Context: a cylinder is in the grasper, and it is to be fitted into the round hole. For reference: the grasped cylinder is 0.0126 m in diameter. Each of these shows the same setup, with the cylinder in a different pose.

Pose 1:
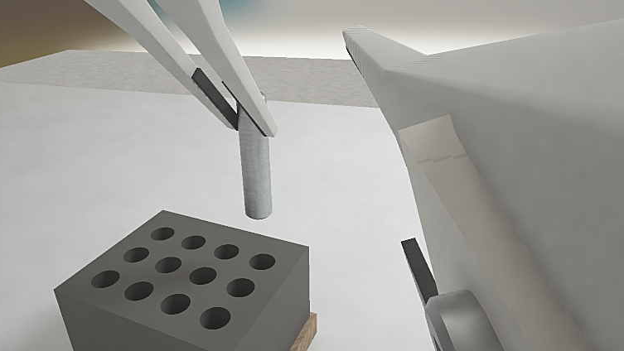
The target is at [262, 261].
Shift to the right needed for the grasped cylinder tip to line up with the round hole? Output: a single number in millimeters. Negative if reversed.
0.0

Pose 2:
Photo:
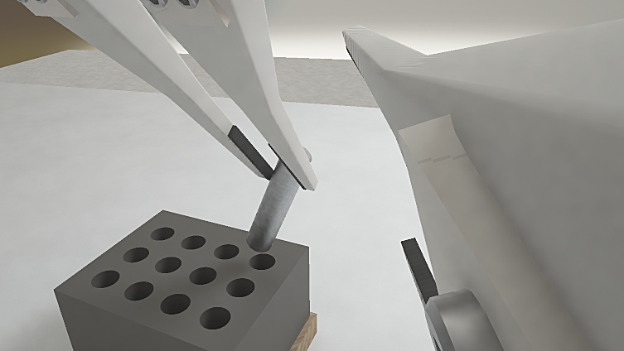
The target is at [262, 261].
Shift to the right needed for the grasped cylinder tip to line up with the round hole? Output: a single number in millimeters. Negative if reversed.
1.2

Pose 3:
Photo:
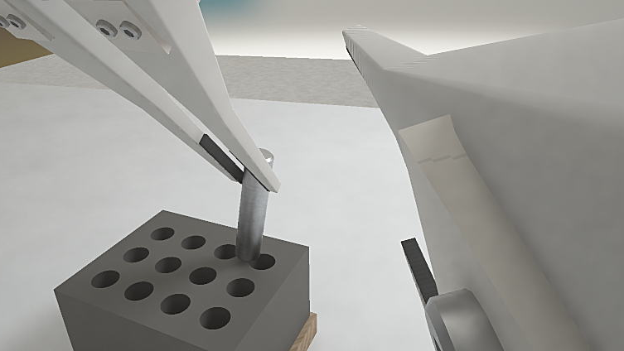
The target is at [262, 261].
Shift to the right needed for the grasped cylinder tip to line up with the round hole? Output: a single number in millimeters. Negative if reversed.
7.0

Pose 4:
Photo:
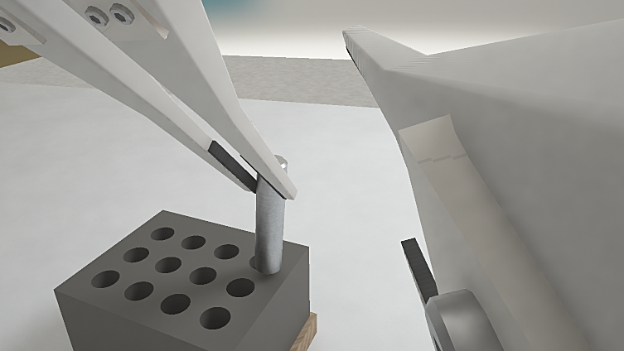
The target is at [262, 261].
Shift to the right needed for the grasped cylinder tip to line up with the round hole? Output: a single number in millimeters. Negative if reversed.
-2.6

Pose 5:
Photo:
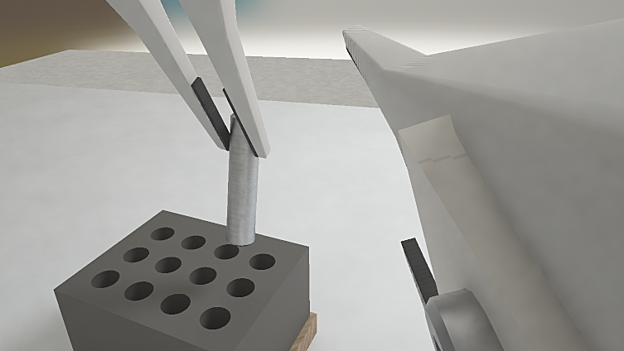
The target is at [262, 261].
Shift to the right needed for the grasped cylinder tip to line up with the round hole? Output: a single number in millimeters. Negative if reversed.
9.4

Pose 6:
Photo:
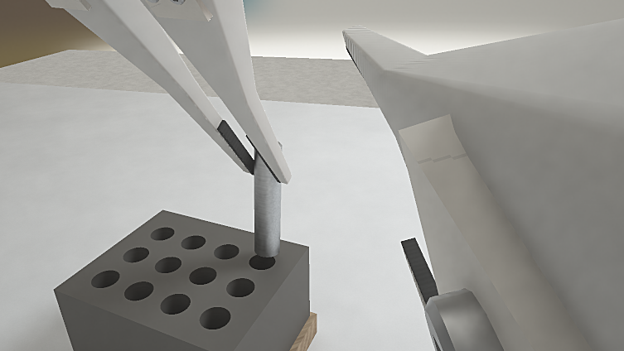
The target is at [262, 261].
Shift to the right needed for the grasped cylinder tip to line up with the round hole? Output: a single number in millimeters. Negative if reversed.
-2.8

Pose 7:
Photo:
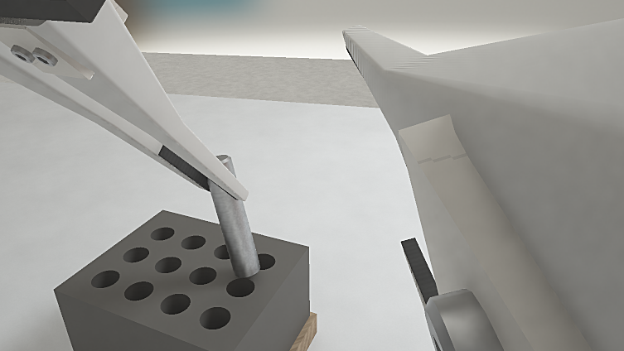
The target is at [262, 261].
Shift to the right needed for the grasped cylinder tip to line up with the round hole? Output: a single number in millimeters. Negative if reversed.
7.2

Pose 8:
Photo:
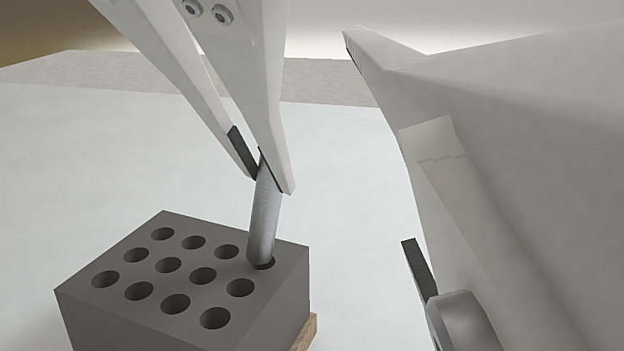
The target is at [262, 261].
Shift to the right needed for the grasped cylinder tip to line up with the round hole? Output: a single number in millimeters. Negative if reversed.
1.8
